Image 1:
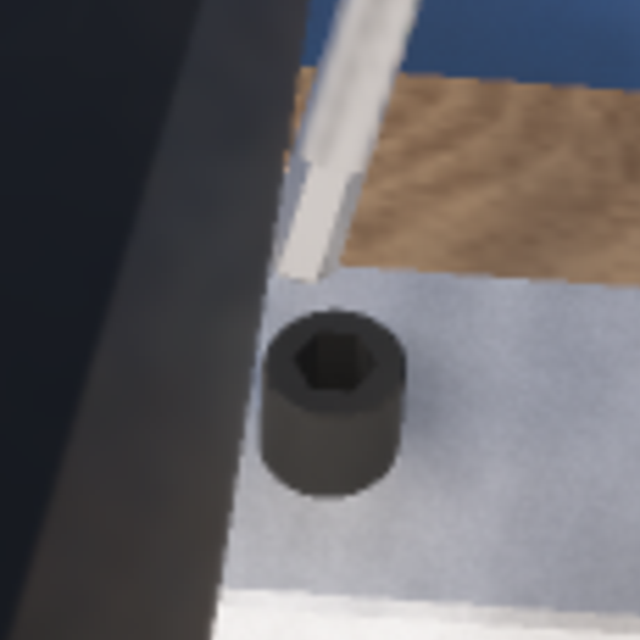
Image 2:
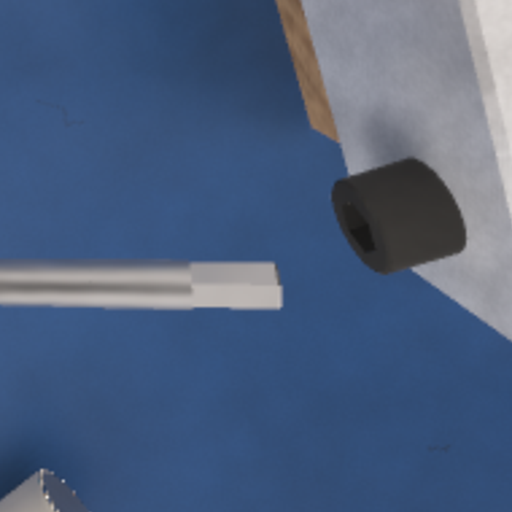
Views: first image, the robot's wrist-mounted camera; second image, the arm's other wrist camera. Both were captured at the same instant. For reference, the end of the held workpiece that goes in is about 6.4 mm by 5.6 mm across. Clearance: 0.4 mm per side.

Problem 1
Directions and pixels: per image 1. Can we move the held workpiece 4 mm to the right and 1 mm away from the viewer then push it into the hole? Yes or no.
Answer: No. Tilt the held workpiece's tail end 13° to the left and 15° toward the viewer, pivoting on its leading end. Then make that move, and guide it straight in.
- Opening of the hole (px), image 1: [335, 361]
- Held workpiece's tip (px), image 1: [297, 265]
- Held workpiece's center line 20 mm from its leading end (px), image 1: [367, 40]
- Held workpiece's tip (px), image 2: [278, 286]
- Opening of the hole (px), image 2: [358, 227]
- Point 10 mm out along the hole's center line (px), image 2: [276, 252]
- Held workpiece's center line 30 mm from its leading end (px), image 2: [30, 281]
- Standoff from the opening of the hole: 11 mm
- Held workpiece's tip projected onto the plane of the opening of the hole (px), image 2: [372, 258]
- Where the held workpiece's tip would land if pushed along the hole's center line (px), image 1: [290, 371]
